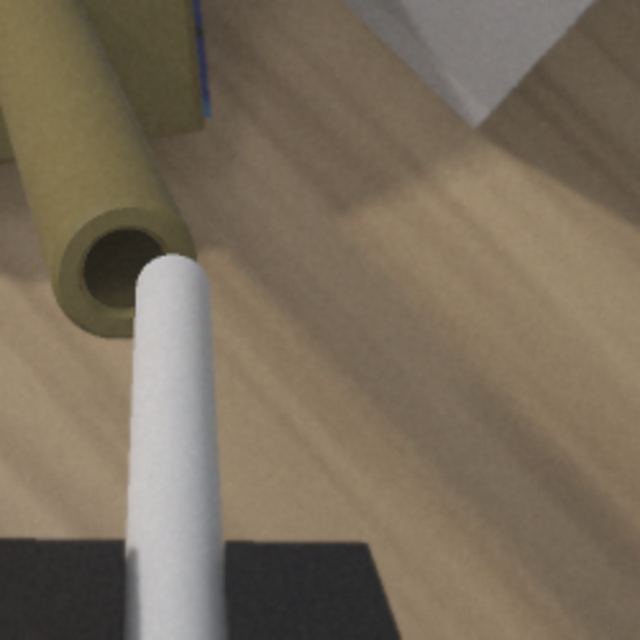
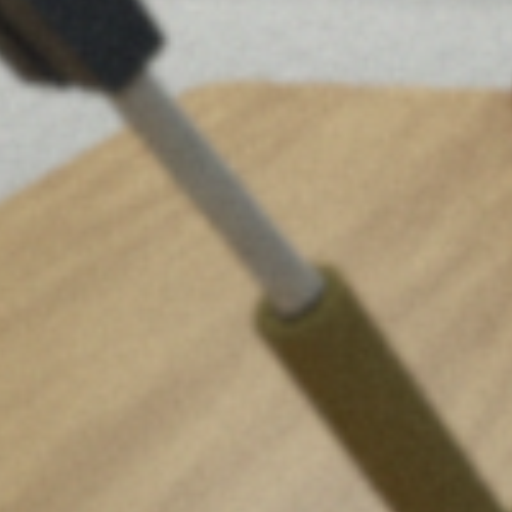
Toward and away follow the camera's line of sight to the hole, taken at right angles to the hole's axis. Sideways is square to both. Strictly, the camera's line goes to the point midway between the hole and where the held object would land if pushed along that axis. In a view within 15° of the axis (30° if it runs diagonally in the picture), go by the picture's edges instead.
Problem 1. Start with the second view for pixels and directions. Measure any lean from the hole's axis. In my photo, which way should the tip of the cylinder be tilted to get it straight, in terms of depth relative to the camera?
Away from the camera
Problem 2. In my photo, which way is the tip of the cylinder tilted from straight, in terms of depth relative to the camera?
Toward the camera
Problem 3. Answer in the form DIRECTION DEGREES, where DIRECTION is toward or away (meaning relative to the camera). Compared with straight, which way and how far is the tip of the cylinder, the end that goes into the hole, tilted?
toward 11
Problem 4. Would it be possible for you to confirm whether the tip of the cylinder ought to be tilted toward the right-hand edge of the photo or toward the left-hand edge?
It ought to be tilted toward the left-hand edge.
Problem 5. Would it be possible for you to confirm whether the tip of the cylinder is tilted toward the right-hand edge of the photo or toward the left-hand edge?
It is tilted toward the right-hand edge.
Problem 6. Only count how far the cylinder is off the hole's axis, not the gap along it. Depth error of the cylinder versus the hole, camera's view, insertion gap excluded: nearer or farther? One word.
nearer
